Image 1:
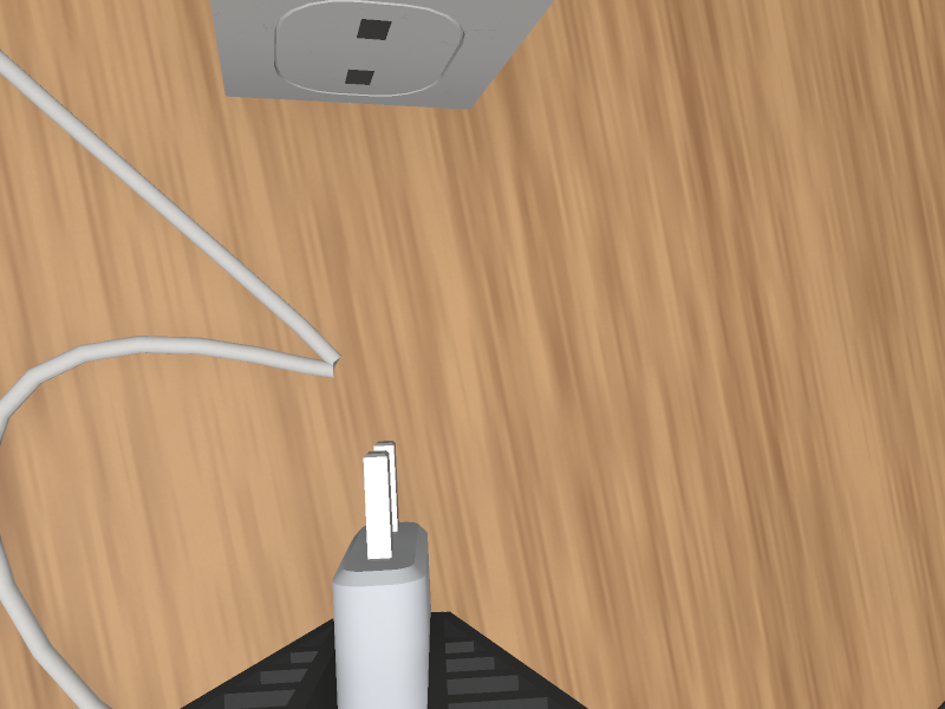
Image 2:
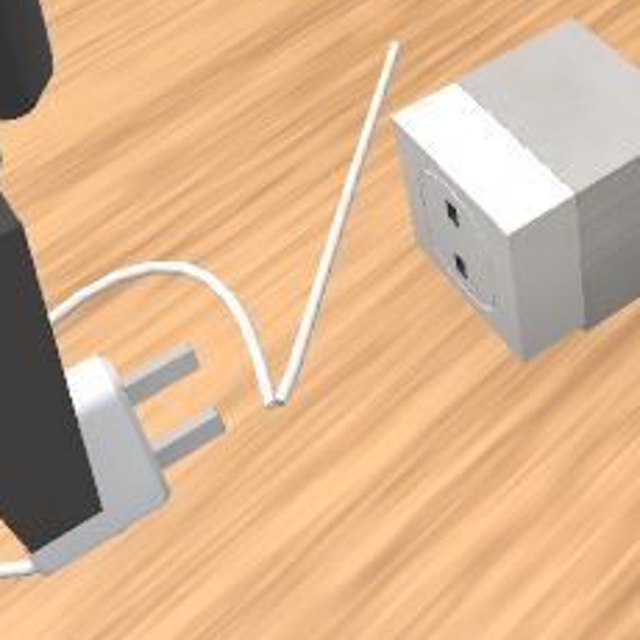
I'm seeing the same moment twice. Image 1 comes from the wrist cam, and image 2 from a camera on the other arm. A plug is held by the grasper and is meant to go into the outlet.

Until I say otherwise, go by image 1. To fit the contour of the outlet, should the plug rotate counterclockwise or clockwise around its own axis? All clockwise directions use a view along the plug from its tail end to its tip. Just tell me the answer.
Clockwise

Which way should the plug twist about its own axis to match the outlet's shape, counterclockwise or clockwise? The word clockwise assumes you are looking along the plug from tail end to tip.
Clockwise

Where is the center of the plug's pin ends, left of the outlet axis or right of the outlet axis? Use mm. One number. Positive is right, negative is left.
0

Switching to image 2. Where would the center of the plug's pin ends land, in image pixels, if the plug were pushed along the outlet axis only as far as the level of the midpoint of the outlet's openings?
(456, 237)

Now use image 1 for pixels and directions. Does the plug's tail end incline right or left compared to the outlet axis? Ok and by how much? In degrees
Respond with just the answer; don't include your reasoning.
Right, 0.7°

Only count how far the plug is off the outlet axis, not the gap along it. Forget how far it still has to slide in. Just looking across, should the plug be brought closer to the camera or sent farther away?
farther away

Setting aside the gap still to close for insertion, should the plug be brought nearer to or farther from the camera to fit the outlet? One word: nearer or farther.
farther

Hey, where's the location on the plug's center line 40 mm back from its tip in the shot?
(390, 662)

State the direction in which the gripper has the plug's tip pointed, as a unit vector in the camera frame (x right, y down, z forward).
[-0.05, -1.00, 0.04]

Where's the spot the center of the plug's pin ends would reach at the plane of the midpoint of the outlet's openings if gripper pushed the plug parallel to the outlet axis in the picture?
(367, 52)

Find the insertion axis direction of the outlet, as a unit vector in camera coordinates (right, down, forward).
[-0.03, -1.00, 0.01]

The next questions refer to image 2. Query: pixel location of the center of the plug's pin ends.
(207, 386)

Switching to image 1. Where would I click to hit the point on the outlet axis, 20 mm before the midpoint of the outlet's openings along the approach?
(369, 159)

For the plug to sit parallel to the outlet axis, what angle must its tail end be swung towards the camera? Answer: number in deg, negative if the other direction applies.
-1.6

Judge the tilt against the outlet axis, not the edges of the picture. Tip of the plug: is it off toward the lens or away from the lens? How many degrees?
Away from the lens, 1.6°

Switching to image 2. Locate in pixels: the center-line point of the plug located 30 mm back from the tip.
(92, 454)

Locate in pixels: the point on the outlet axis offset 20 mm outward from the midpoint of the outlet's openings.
(394, 277)

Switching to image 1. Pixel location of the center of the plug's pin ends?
(380, 446)

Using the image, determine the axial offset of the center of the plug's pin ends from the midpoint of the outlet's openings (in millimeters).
75 mm

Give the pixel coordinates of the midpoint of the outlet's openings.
(366, 55)

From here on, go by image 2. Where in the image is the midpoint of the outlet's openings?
(456, 240)

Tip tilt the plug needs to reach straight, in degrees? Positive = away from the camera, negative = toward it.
-1.6°

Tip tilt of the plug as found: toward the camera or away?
As found, the tip is tilted 1.6° away from the camera.

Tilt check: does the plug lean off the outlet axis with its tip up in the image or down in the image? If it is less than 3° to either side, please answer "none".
none
